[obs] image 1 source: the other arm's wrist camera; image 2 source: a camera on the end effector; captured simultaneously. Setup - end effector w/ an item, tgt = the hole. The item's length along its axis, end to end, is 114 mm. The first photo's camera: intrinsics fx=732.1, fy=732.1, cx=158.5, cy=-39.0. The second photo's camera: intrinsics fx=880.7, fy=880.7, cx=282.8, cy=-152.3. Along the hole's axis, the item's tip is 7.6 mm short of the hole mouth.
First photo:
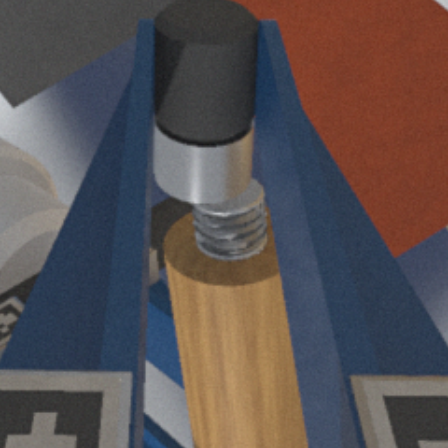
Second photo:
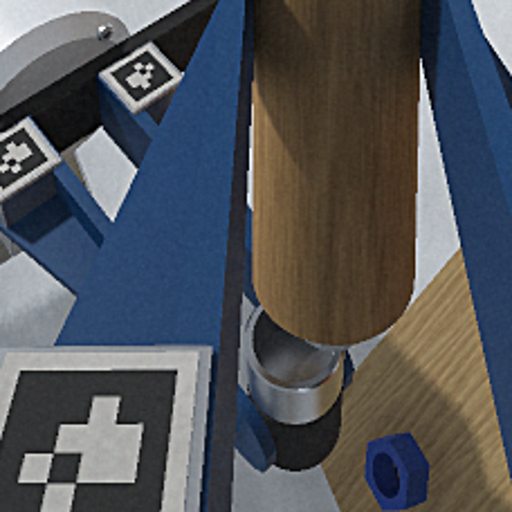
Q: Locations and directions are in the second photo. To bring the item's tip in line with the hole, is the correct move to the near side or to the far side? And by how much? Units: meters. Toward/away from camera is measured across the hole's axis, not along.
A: 0.001 m to the near side

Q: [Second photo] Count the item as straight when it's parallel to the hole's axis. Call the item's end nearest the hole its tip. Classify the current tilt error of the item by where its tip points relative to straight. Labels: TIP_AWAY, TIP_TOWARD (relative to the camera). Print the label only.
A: TIP_TOWARD
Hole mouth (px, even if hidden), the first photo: (202, 174)
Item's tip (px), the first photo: (227, 191)
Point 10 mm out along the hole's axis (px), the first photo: (201, 214)
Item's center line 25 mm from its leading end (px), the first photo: (236, 293)
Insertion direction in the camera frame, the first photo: [0.00, -0.94, -0.34]
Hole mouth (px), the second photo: (294, 337)
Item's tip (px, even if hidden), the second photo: (332, 314)
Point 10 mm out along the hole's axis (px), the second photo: (294, 309)
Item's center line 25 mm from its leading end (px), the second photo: (333, 218)
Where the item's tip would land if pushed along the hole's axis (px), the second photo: (331, 335)
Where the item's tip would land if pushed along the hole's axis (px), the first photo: (228, 160)

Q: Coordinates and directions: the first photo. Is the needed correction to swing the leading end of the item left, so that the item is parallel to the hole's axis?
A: No

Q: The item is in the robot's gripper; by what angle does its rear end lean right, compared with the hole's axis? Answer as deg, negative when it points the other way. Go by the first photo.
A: 6.6
